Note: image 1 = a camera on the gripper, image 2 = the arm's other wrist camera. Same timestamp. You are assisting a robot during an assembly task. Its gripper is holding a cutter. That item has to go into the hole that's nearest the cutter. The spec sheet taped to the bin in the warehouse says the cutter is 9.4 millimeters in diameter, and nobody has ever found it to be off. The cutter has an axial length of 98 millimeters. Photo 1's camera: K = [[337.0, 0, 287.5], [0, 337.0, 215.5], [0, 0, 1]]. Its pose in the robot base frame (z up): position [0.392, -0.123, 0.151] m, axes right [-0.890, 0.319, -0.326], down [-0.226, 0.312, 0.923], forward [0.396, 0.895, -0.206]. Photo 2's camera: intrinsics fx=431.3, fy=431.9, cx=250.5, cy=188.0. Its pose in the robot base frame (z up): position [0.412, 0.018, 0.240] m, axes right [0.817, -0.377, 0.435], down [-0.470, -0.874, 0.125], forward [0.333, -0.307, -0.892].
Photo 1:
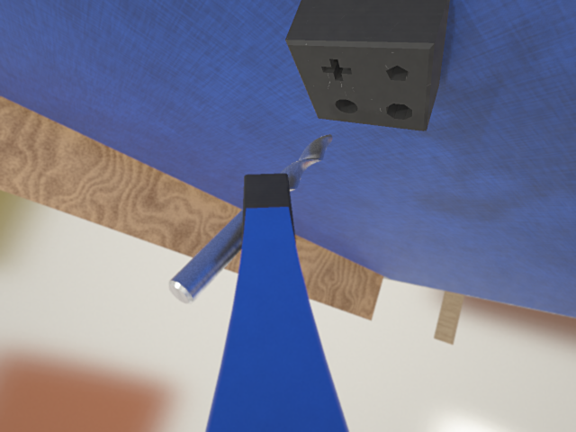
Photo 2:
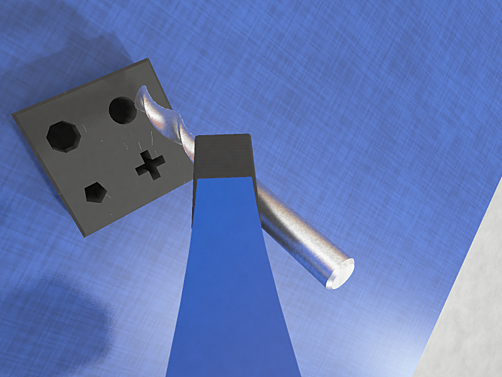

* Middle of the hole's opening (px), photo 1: (346, 106)
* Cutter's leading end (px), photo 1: (326, 141)
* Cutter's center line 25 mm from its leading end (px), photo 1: (300, 167)
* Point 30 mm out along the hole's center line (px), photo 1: (327, 163)
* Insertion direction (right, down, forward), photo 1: [0.33, -0.92, 0.21]
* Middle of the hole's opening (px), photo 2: (123, 110)
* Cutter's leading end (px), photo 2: (140, 97)
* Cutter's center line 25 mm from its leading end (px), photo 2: (177, 129)
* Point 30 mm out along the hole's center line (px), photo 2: (138, 107)
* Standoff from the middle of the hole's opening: 18.1 mm
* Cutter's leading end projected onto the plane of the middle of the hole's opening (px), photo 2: (131, 100)
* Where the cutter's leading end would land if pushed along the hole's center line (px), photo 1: (337, 108)
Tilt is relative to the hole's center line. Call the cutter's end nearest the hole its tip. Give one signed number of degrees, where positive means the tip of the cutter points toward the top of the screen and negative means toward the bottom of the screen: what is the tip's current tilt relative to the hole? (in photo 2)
27.5
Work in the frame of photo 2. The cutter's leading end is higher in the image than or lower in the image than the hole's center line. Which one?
Higher
